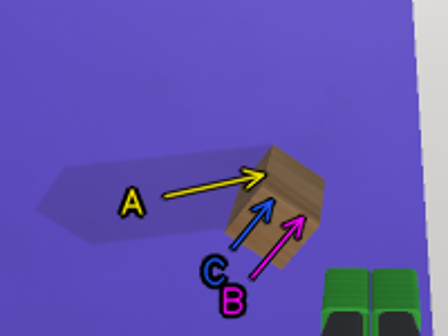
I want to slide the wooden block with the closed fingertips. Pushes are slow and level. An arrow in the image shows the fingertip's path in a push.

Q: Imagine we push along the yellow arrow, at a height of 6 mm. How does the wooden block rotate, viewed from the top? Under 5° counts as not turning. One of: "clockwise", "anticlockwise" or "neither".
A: clockwise

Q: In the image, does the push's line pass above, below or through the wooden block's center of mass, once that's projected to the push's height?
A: Above it

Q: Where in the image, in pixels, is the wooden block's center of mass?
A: (277, 204)

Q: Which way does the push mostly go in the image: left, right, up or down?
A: right
